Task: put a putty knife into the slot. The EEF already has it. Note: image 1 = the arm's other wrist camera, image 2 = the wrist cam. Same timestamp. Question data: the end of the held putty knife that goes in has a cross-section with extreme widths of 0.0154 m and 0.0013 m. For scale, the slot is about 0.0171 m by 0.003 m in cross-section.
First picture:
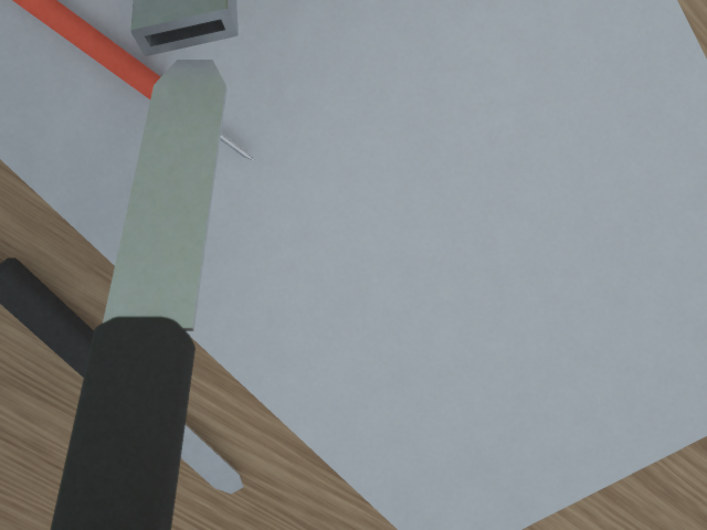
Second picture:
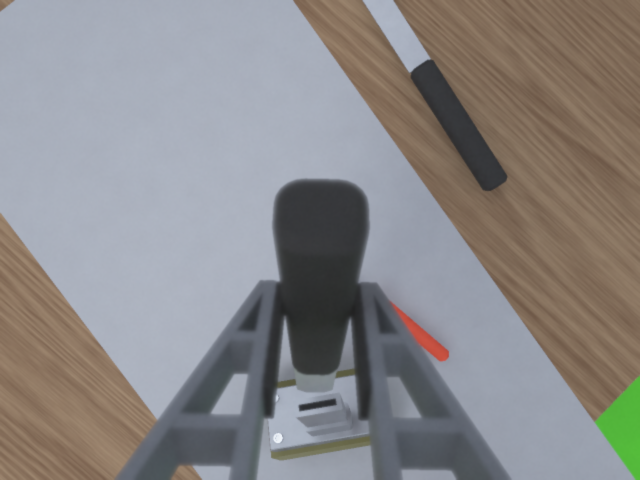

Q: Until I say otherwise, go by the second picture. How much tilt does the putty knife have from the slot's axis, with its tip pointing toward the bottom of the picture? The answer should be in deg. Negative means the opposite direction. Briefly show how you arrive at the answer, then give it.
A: Tip at (314, 391)
50 mm back along its center line: (315, 364)
If it were straight, that would be at (298, 366)
The difference has a component of 1.4 px toward the top of the picture
At about 2.87 px/mm, that's 1.4 / 2.87 = 0.5 mm
Its rear end leans asin(0.5 / 50) = 1° that way, so its tip points toward the bottom of the picture
Final answer: 1
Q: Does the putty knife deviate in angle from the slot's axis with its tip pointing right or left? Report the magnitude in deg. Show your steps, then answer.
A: Tip at (314, 391)
50 mm back along its center line: (315, 364)
If it were straight, that would be at (298, 366)
The difference has a component of 17.3 px right
At about 2.81 px/mm, that's 17.3 / 2.81 = 6.2 mm
Its rear end leans asin(6.2 / 50) = 7° that way, so its tip points left
Final answer: 7° left
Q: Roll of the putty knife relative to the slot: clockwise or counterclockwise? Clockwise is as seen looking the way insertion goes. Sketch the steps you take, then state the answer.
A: Across its tip, its midline runs from (305, 391) to (323, 391)
Matched to the slot, that would run from (306, 393) to (323, 390)
So it's rolled about 9° clockwise
Final answer: Clockwise
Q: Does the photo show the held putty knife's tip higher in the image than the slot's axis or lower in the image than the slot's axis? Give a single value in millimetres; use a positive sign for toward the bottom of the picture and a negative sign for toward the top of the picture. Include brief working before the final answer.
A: Tip at (314, 391), slot at (317, 404)
Gap along the axis ≈ 2.9 mm
Pushed straight in, it lands at (315, 392)
Its miss has a component of 12.1 px toward the top of the picture
Scale that way ≈ 2.32 px/mm
Offset = 12.1 / 2.32 = 5.2 mm
Final answer: -5.2
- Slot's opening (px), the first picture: (185, 33)
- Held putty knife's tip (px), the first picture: (195, 60)
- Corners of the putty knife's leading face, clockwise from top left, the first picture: (177, 59), (212, 59), (213, 61), (177, 61)
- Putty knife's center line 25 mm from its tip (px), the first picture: (179, 149)
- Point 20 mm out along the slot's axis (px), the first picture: (184, 100)
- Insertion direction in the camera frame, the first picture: [-0.12, -0.85, 0.52]
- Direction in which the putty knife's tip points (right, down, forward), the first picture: [0.00, -0.86, 0.51]
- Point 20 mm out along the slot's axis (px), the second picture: (312, 397)
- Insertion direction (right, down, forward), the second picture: [0.11, 0.46, 0.88]
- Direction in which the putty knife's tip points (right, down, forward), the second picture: [-0.02, 0.48, 0.88]
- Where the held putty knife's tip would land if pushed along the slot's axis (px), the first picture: (195, 51)
